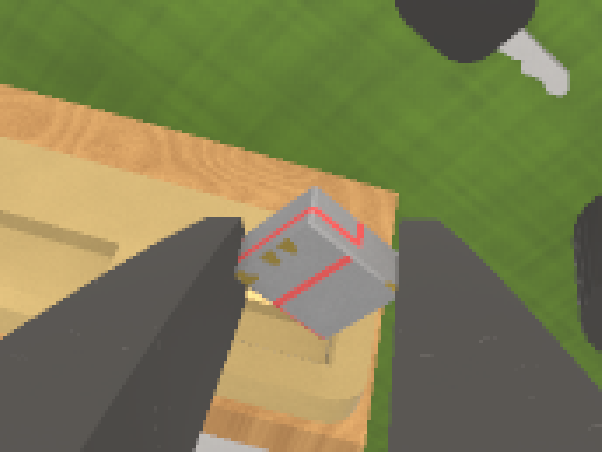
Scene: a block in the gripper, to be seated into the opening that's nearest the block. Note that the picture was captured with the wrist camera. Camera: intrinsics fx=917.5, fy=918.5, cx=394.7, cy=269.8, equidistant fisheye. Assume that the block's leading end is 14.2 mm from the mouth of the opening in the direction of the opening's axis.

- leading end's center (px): [281, 290]
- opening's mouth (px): [272, 323]
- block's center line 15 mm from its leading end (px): [337, 254]
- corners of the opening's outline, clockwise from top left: [219, 286], [335, 318], [327, 361], [206, 328]
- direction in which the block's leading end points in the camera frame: [-0.74, 0.44, 0.51]
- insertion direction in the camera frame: [-0.29, 0.69, 0.66]
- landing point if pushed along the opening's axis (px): [267, 338]
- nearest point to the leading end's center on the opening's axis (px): [286, 275]
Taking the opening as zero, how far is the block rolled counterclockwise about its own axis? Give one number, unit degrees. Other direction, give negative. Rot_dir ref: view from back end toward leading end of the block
4
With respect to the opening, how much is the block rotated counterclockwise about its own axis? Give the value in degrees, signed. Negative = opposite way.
4
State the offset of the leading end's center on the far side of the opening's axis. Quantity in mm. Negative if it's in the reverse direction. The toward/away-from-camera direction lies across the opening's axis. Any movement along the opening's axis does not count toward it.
-4
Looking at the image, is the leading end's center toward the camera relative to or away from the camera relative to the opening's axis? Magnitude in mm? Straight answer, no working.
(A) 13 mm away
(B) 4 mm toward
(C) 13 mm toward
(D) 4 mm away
B
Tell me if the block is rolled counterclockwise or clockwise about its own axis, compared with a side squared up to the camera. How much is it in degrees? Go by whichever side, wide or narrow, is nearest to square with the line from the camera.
33 degrees counterclockwise
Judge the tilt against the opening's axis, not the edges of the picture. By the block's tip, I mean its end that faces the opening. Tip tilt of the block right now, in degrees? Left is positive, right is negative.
+31°
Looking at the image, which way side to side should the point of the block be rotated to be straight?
Right
